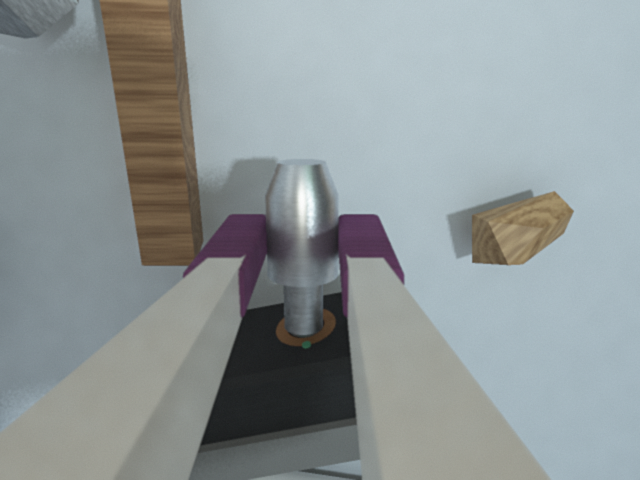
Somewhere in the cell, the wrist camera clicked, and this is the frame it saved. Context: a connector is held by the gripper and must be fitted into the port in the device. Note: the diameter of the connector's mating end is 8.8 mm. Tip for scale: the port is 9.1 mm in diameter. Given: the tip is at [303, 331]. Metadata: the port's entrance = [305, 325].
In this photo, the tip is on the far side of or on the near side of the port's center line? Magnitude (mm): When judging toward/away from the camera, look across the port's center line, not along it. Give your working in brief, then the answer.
Tip at [303, 331], port at [305, 325]
Gap along the axis ≈ 2.3 mm
Pushed straight in, it lands at [305, 339]
Its miss has a component of 12.9 px to the near side
Scale that way ≈ 2.56 px/mm
Offset = 12.9 / 2.56 = 5.0 mm
Answer: 5.0 mm to the near side
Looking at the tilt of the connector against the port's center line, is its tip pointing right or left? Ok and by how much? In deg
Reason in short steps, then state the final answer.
Tip at [303, 331]
30 mm back along its center line: [302, 203]
If it were straight, that would be at [274, 213]
The difference has a component of 29.7 px right
At about 4.83 px/mm, that's 29.7 / 4.83 = 6.1 mm
Its rear end leans asin(6.1 / 30) = 12° that way, so its tip points left
Answer: 12 degrees left
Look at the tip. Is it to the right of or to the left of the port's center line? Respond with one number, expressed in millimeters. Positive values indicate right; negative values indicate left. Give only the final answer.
-0.8
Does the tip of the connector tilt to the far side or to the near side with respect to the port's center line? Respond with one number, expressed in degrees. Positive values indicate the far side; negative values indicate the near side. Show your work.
If it were straight, the connector would be seen about 54° from end-on
It's seen about 63° from end-on
Its rear end leans 63 - 54 = 9° to the far side, so its tip points to the near side
Answer: -9
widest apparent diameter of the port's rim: 38 px
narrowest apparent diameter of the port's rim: 22 px
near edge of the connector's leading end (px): [305, 337]
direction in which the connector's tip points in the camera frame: [0.00, 0.96, 0.28]
